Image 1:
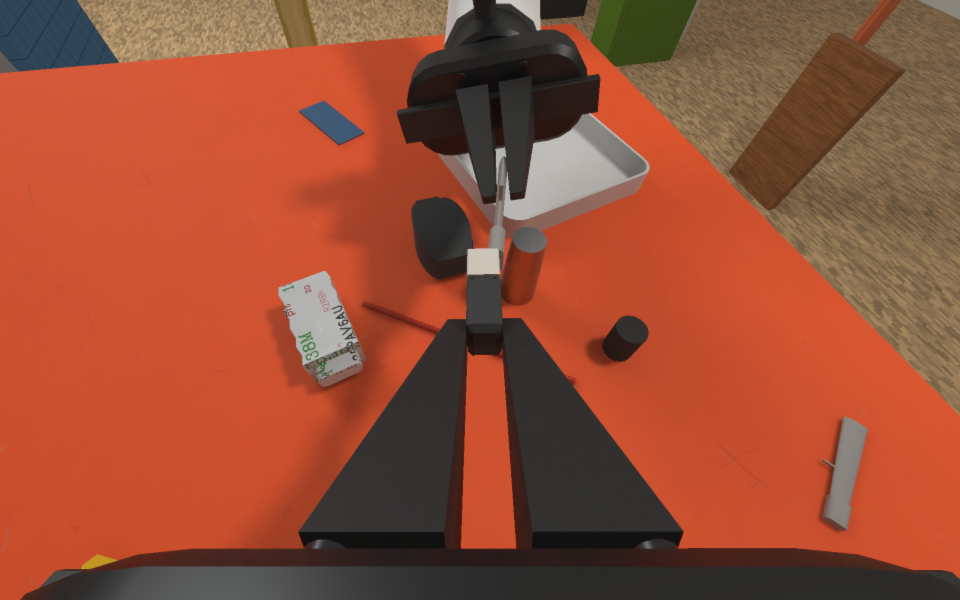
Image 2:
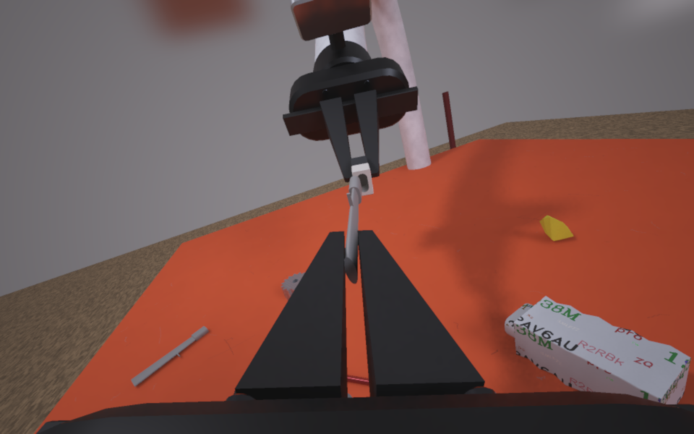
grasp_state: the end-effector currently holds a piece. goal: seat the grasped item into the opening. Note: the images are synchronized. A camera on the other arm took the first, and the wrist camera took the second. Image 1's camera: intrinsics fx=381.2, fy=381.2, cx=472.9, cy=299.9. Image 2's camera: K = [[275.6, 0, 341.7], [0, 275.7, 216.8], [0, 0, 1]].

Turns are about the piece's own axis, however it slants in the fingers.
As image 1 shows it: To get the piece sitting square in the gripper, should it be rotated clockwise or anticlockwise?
Anticlockwise
